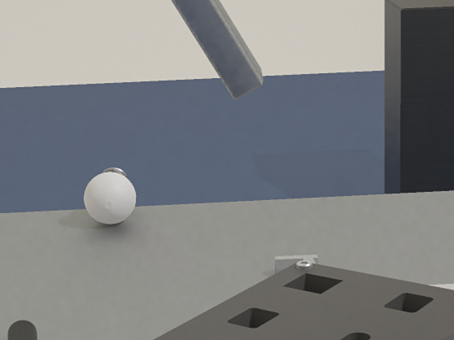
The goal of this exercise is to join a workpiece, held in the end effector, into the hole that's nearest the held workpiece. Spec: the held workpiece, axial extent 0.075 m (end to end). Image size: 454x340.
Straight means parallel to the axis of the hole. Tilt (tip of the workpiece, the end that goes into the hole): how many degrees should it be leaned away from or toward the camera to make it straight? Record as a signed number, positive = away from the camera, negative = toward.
-10°
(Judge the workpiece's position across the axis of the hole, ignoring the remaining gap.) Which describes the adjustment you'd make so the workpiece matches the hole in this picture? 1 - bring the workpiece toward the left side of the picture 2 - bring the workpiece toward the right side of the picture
1
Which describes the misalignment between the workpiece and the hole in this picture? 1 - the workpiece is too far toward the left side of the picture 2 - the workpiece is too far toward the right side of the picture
2
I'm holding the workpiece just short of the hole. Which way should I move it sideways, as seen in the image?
Left.
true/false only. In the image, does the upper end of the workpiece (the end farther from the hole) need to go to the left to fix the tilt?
false
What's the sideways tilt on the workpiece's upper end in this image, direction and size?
Left, 29°
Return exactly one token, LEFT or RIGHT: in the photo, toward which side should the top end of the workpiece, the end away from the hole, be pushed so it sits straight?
RIGHT
